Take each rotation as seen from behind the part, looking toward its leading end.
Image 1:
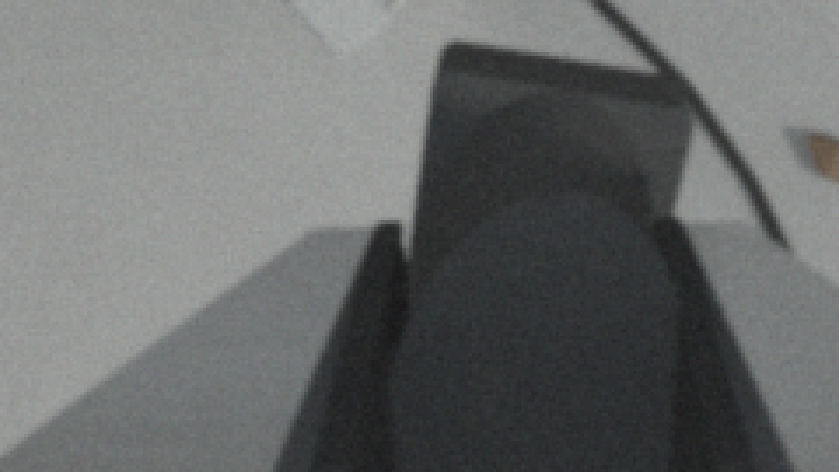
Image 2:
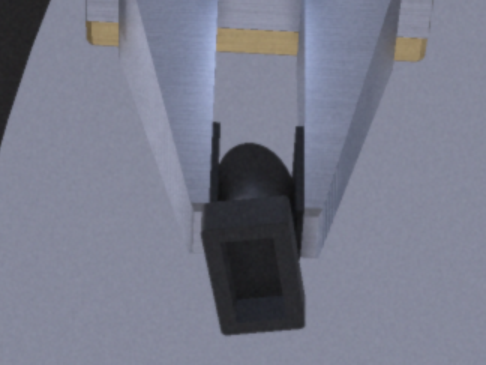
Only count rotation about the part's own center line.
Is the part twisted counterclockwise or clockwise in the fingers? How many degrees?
clockwise, 11°
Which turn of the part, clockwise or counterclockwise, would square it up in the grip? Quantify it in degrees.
counterclockwise, 11°
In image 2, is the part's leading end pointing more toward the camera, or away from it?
toward
